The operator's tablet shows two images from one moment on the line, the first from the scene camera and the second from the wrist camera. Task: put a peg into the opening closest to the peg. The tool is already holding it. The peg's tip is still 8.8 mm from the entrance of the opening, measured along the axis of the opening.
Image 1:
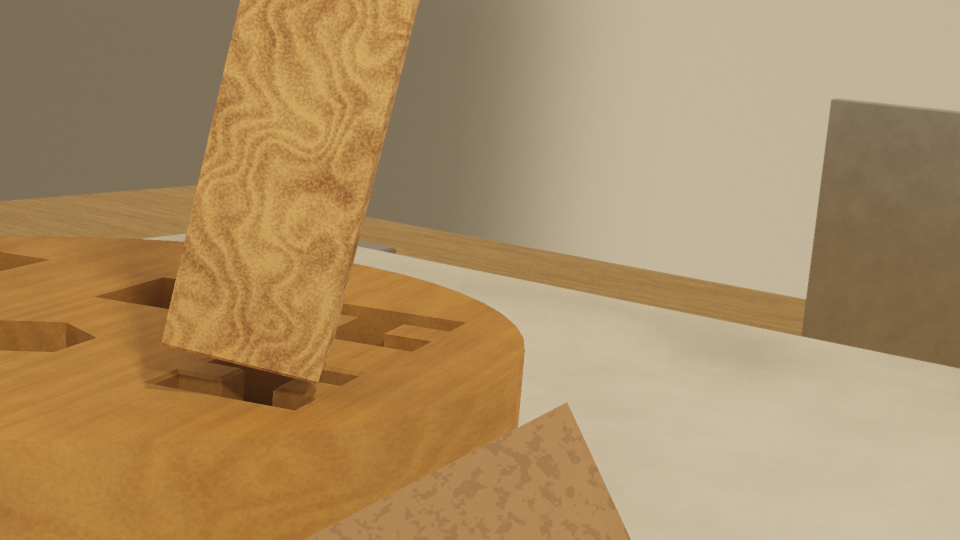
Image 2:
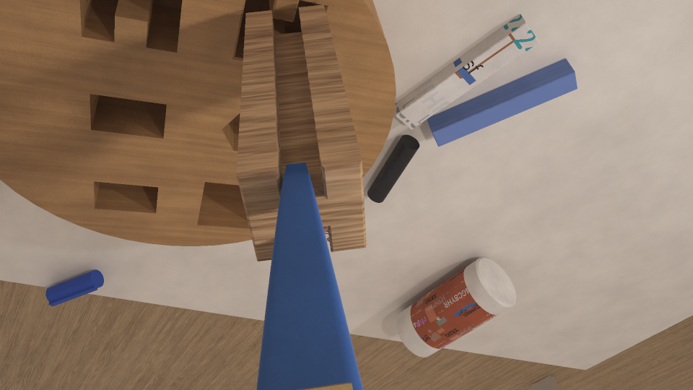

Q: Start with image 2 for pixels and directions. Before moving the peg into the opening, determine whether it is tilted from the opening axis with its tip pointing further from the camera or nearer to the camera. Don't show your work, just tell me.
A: further
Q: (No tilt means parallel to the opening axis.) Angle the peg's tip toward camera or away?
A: toward
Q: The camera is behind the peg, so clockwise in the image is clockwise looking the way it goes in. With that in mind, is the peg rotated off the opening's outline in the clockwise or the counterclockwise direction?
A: It's rotated off in the counterclockwise direction.
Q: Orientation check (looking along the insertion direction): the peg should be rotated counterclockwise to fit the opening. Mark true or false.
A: False
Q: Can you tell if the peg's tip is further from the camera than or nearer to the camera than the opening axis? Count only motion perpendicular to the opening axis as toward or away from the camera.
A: further
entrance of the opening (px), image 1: (258,377)
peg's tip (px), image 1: (251,347)
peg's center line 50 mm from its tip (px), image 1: (298,152)
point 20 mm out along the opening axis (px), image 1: (262,299)
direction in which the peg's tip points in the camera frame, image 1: [-0.25, 0.95, 0.16]
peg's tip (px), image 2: (289,44)
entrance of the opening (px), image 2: (279,33)
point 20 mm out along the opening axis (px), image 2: (281,56)
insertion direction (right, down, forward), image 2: [-0.14, -0.75, 0.64]
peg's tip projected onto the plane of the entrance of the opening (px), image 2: (288,35)
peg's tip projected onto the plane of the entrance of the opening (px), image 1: (249,381)
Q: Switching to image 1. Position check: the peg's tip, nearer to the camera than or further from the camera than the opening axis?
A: nearer
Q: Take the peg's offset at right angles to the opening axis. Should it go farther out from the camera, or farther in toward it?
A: Farther out from the camera, 4.4 mm.
